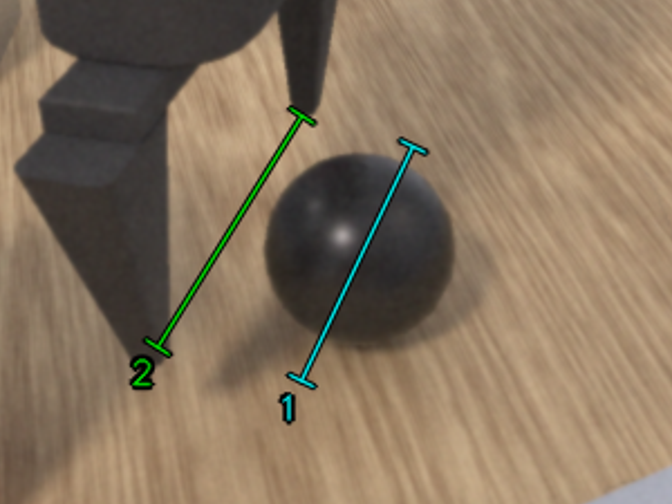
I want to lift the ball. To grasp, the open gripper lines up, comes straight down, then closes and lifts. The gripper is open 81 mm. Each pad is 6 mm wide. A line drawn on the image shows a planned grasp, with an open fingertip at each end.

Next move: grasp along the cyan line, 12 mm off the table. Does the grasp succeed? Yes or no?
Yes
